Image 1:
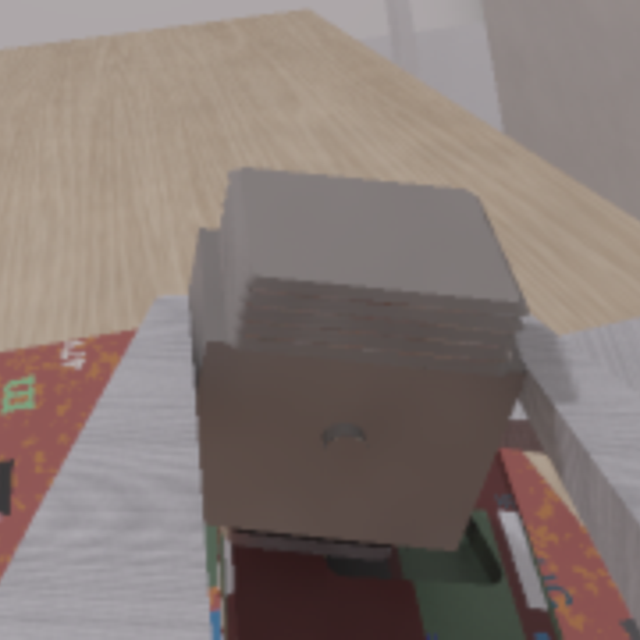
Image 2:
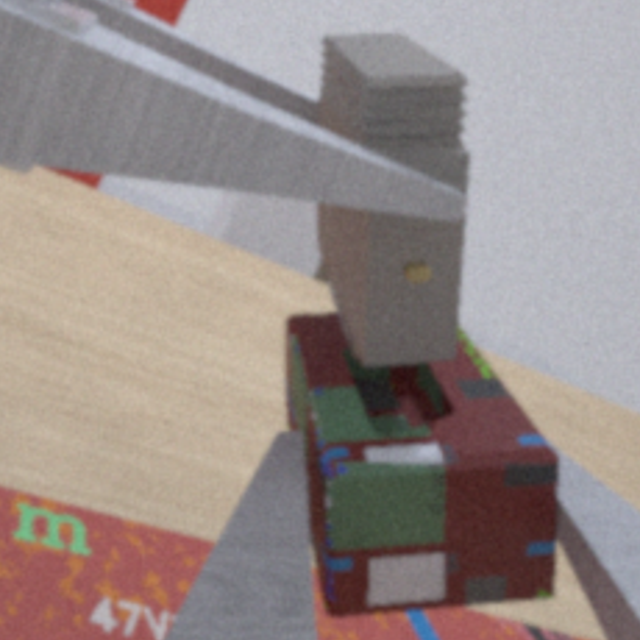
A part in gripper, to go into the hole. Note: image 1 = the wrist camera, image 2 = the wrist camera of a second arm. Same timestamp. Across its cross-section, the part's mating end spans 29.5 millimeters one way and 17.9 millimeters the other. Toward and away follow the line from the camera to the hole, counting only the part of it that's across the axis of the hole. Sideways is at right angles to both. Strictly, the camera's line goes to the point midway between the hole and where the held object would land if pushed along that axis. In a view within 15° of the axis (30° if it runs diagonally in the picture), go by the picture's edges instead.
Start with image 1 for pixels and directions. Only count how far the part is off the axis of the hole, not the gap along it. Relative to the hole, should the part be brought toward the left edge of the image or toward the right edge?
It should be brought toward the right edge.
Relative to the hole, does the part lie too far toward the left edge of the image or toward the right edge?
It lies too far toward the left edge.
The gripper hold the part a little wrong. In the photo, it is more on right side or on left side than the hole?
Left side
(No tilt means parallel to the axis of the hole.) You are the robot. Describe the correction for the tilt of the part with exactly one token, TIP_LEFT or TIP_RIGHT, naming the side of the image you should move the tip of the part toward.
TIP_RIGHT
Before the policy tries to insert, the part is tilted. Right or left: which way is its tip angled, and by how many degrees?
Left, 7.2 degrees
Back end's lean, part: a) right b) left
a
